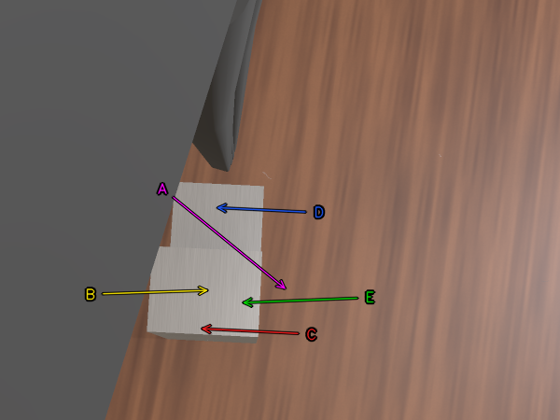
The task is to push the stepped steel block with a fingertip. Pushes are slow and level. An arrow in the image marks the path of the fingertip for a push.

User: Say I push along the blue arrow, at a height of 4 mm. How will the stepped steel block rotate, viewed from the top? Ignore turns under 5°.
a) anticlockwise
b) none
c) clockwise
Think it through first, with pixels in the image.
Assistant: The push goes from (305, 211) to (218, 207).
In the image, it goes mostly left.
The center of mass is at (211, 284). Projected to the push's height, it's at (214, 290).
The push's line passes above the center of mass.
Pushing left, above the center of mass, turns it counterclockwise.
Answer: a
